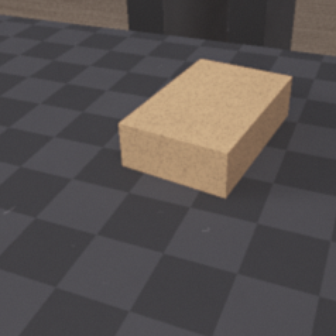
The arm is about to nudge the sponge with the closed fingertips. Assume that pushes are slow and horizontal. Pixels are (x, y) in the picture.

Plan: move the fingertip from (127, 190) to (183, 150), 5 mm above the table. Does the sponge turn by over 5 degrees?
No
